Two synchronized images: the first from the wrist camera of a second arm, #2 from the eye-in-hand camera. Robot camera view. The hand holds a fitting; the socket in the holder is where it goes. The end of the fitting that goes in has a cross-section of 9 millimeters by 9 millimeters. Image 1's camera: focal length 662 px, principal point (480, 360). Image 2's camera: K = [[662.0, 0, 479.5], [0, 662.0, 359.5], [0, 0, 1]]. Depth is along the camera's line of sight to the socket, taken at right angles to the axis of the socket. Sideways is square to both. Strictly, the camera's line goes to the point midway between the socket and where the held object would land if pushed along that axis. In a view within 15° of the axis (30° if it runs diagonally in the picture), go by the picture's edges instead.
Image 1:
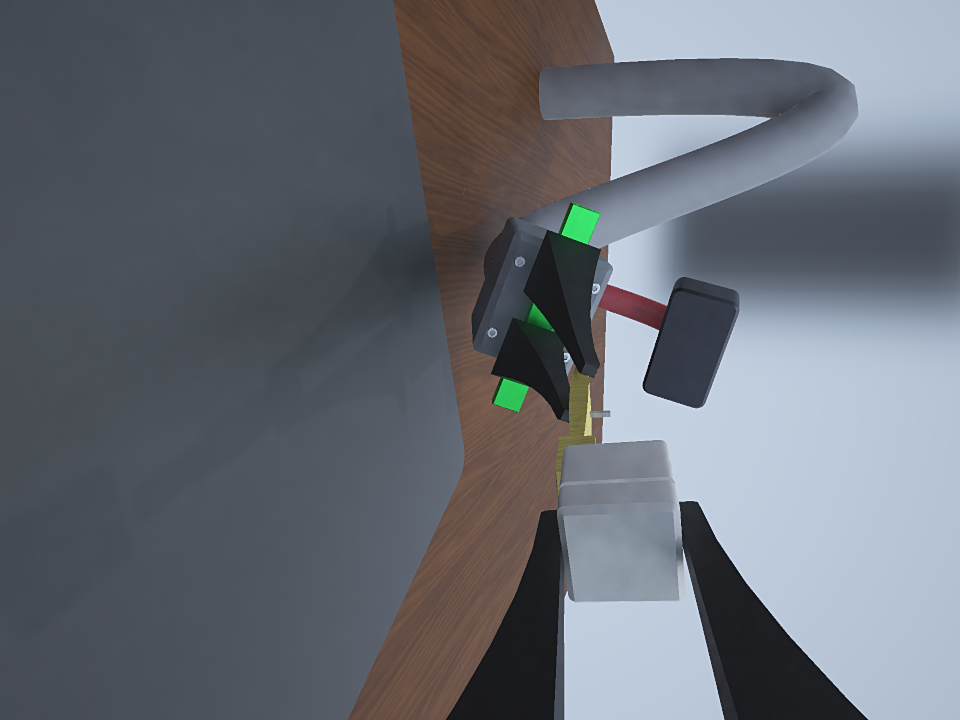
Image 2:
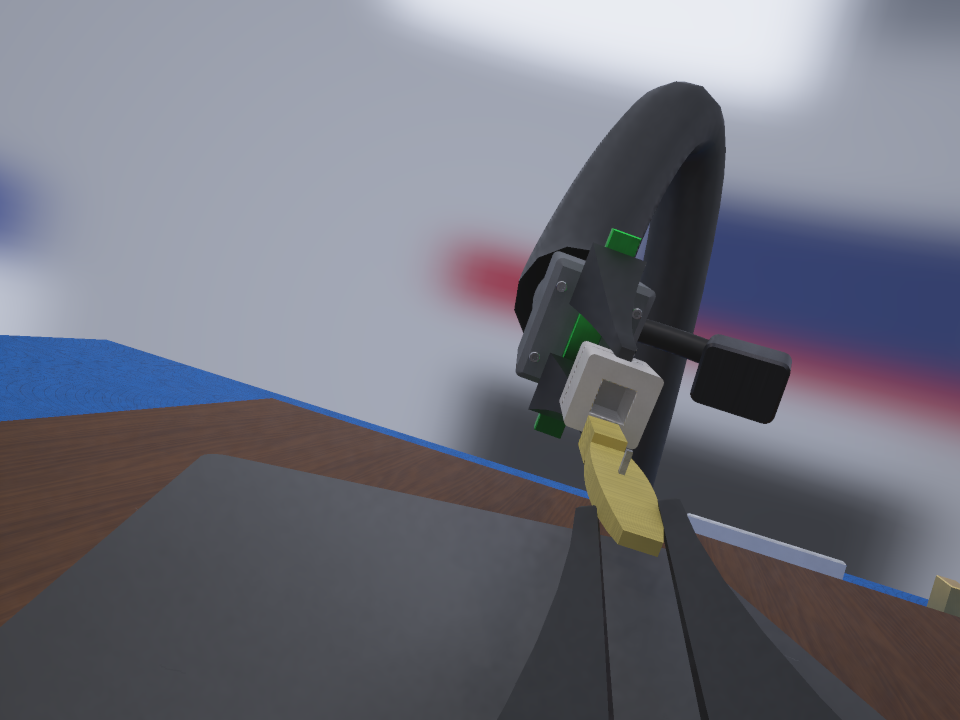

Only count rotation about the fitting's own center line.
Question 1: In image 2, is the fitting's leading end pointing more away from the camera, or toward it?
Away

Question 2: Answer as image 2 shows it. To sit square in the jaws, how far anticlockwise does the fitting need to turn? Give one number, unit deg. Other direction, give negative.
26

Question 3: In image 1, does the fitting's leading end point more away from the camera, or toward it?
Toward

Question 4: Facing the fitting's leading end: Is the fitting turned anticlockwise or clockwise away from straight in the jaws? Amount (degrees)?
26° anticlockwise

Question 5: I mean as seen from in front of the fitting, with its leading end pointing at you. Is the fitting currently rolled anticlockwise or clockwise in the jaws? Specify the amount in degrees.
26° anticlockwise

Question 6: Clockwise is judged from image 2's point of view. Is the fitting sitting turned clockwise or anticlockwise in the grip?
Clockwise
